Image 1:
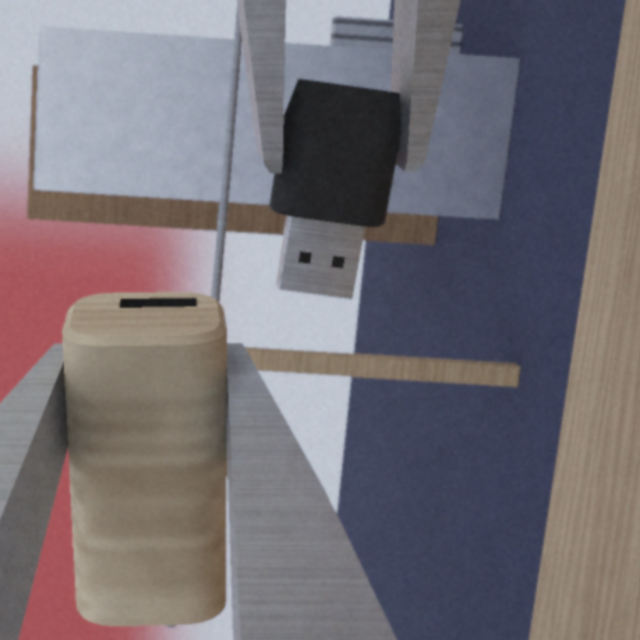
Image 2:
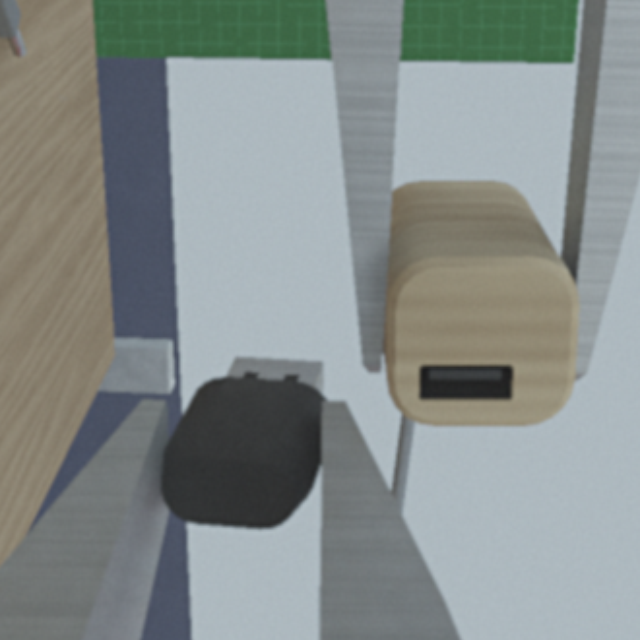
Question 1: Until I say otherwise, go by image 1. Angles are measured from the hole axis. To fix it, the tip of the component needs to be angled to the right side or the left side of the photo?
It needs to be angled to the right side.
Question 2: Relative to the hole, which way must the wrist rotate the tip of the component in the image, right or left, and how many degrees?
Right, 8 degrees
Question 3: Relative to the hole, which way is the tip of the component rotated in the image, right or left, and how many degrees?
Left, 8 degrees
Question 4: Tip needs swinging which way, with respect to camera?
Away from the camera.
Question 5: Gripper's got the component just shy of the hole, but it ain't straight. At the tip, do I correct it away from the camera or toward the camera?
Away
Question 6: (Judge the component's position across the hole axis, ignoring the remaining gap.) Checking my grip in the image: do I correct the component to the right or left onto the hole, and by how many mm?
Left, 25.0 mm
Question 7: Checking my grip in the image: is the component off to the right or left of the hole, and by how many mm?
Right, 25.0 mm
